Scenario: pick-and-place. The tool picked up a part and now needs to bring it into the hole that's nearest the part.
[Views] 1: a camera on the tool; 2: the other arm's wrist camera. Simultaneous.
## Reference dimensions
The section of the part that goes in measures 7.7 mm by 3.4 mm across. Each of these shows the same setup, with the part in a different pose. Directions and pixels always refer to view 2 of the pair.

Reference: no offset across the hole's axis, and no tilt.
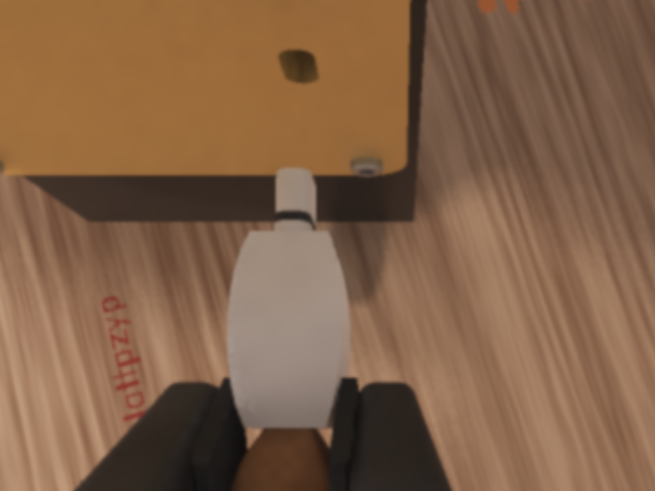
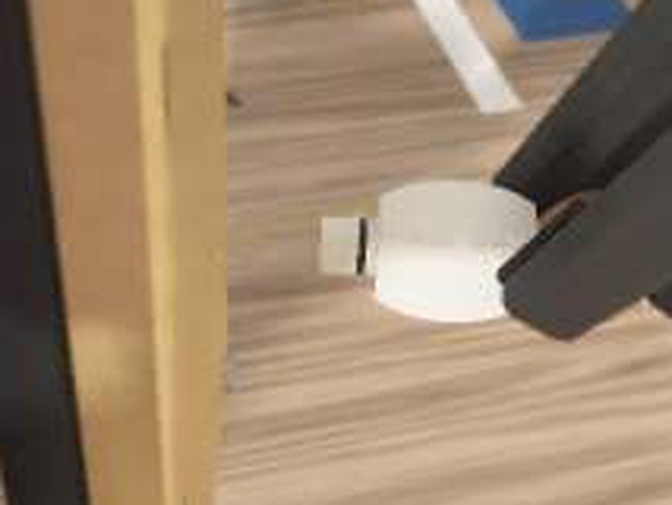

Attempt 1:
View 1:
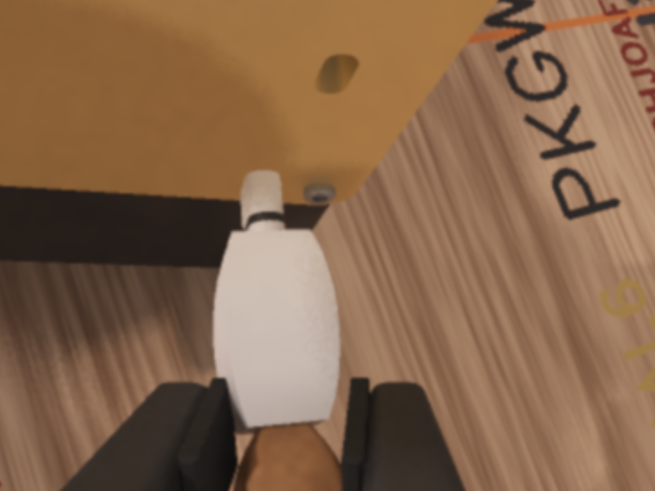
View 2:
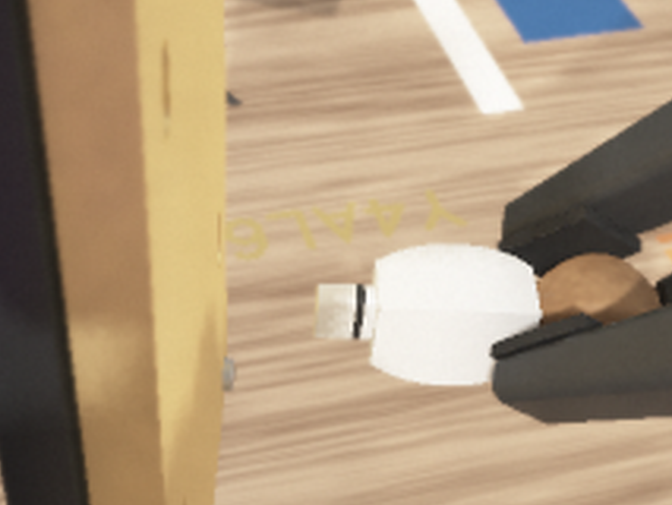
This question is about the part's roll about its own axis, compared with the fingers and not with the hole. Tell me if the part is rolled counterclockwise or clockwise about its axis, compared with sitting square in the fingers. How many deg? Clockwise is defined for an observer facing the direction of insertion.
17° clockwise
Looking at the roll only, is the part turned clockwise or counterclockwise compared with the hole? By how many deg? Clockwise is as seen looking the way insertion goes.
3° counterclockwise
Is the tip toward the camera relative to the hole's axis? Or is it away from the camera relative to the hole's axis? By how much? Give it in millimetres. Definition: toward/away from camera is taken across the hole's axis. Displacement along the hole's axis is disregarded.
3.6 mm toward
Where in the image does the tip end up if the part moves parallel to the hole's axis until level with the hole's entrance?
(213, 306)
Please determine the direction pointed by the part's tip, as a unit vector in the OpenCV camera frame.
[-1.00, -0.03, -0.09]
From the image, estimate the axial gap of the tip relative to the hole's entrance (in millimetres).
11.7

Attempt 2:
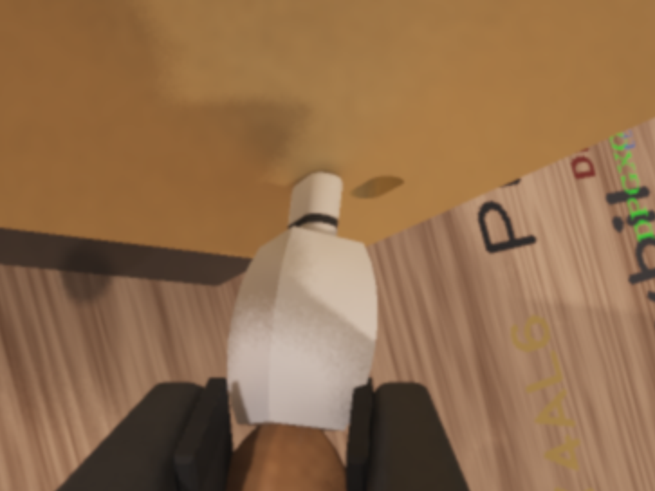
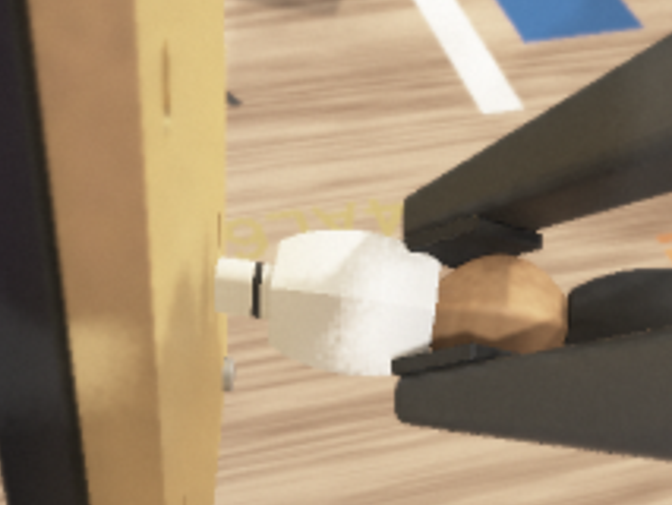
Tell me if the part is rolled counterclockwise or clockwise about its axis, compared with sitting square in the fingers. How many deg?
29° clockwise
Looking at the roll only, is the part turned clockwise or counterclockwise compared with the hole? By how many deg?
3° counterclockwise
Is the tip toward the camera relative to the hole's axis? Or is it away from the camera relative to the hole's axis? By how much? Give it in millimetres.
3.8 mm toward
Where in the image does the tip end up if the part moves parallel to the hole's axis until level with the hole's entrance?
(214, 284)
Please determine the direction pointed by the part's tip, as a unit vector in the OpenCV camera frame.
[-0.99, -0.13, 0.05]
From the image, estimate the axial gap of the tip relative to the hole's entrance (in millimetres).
0.3

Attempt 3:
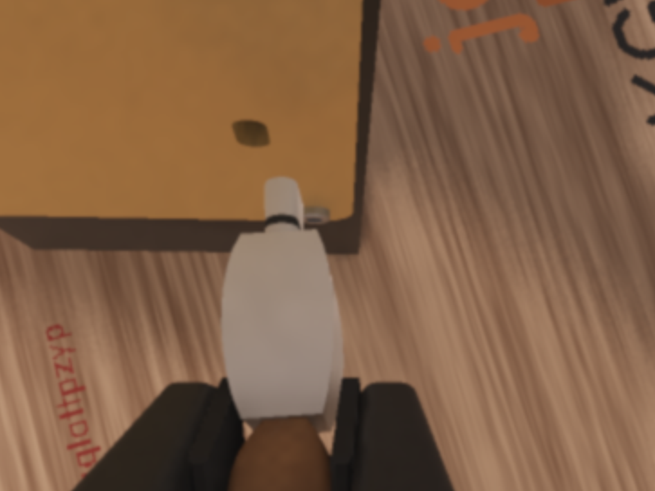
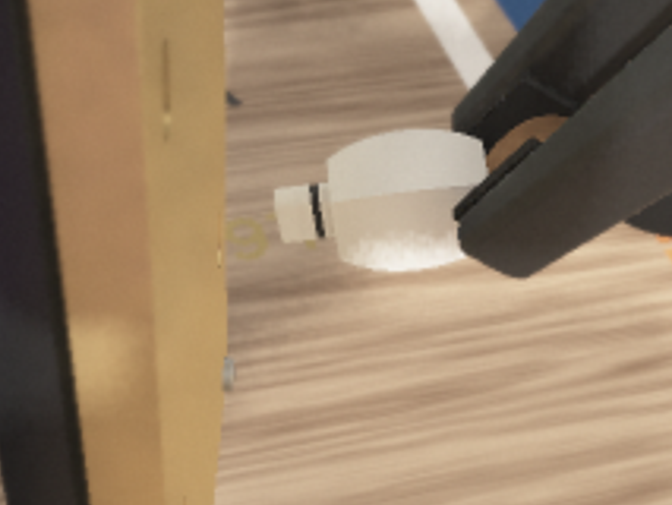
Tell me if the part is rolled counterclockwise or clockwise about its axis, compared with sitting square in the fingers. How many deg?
0°
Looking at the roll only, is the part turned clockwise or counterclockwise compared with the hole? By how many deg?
4° counterclockwise
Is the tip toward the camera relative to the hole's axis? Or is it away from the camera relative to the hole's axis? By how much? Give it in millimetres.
2.2 mm away
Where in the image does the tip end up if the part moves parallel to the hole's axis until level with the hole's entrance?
(220, 213)
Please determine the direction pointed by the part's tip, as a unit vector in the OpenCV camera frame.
[-0.99, 0.12, 0.06]
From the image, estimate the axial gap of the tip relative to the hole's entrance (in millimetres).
6.8

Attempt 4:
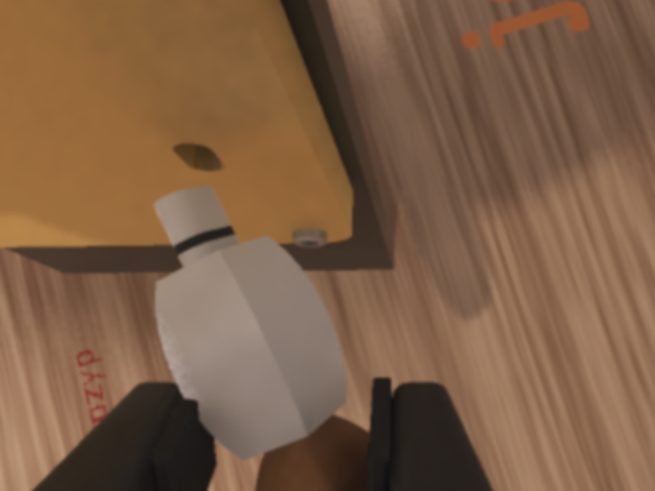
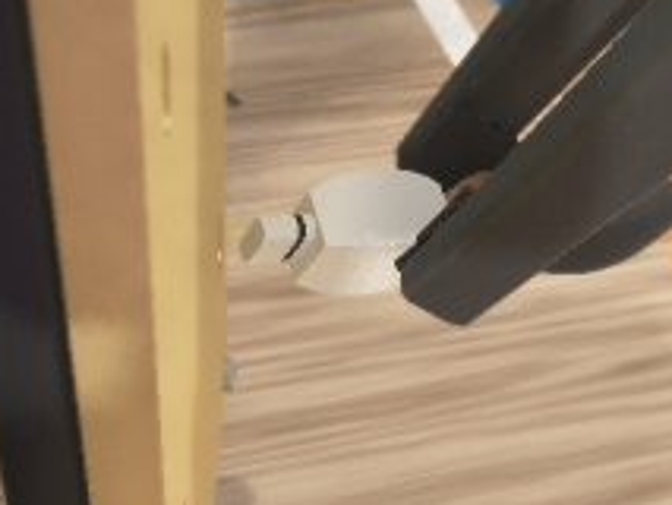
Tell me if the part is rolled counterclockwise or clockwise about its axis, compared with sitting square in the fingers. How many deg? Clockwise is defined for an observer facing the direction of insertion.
20° counterclockwise
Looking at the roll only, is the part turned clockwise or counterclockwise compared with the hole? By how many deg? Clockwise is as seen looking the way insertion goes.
19° counterclockwise
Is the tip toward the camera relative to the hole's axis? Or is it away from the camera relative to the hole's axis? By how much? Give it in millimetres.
1.5 mm toward
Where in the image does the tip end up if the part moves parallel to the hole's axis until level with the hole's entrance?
(217, 238)
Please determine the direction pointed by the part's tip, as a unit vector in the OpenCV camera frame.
[-0.88, 0.07, -0.48]
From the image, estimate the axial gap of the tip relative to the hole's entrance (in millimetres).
3.9

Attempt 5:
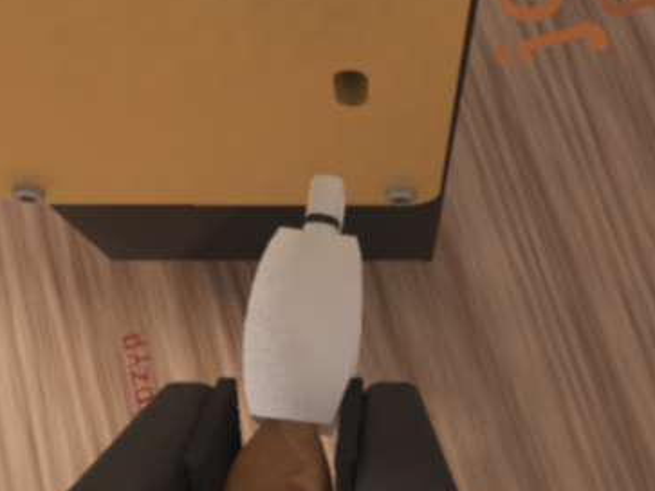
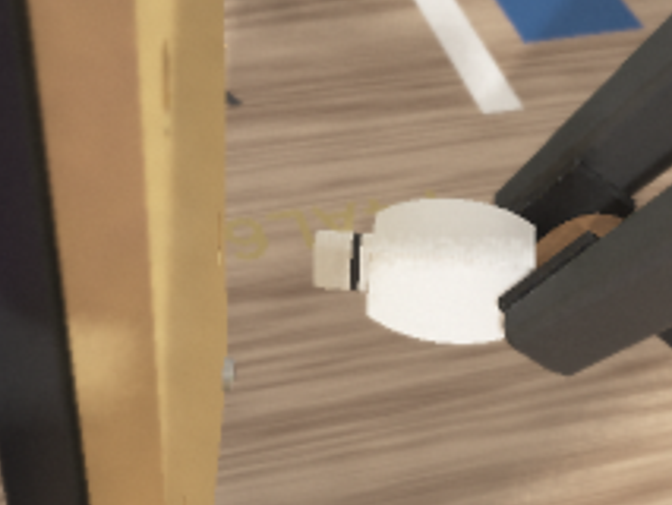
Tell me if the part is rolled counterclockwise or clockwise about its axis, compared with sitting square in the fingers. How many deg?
3° clockwise
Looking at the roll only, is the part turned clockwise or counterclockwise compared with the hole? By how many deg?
2° clockwise
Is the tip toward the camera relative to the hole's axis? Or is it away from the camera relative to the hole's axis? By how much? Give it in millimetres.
1.5 mm toward
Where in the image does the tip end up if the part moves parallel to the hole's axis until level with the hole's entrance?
(217, 253)
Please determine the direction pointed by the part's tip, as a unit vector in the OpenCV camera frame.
[-0.99, -0.09, 0.09]
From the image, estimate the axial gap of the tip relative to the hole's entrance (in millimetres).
11.4
